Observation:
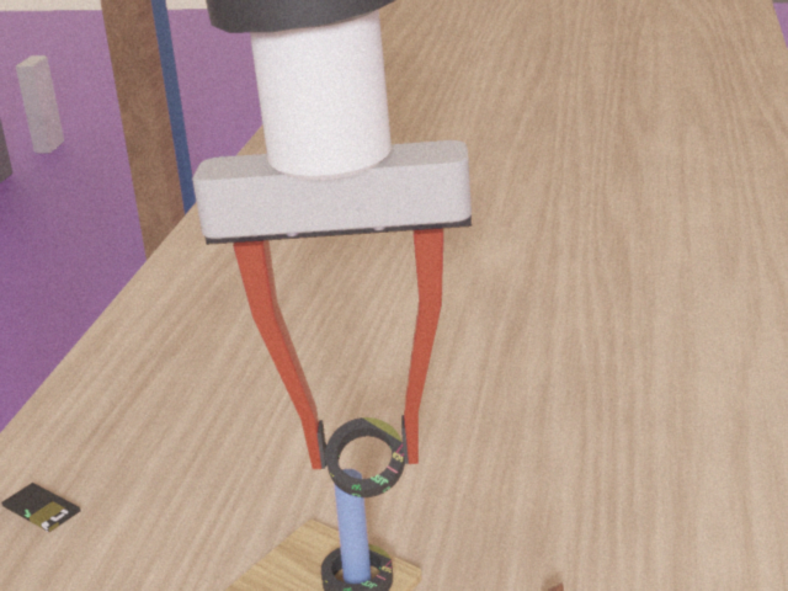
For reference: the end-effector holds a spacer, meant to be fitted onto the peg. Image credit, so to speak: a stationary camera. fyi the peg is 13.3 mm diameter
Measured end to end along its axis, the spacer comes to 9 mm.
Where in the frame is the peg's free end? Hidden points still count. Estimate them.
[347, 474]
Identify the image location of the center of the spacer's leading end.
[366, 461]
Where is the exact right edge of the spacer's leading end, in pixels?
[405, 456]
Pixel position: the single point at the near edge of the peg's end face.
[347, 480]
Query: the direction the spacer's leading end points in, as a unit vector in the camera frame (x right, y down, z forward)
[0.08, 0.54, 0.84]
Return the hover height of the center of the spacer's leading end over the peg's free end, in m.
0.016
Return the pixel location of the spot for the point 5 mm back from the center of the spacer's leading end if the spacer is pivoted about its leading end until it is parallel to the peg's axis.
[365, 452]
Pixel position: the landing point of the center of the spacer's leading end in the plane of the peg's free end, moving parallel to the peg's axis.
[368, 491]
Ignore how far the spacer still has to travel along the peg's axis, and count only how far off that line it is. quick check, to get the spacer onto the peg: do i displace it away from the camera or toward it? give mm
away from the camera, 14 mm
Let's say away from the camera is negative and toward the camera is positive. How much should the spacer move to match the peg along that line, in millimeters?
-14 mm
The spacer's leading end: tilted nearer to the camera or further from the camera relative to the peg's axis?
Further
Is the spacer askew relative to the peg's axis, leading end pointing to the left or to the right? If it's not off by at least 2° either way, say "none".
Right
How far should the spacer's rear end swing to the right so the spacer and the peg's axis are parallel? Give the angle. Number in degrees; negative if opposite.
+4
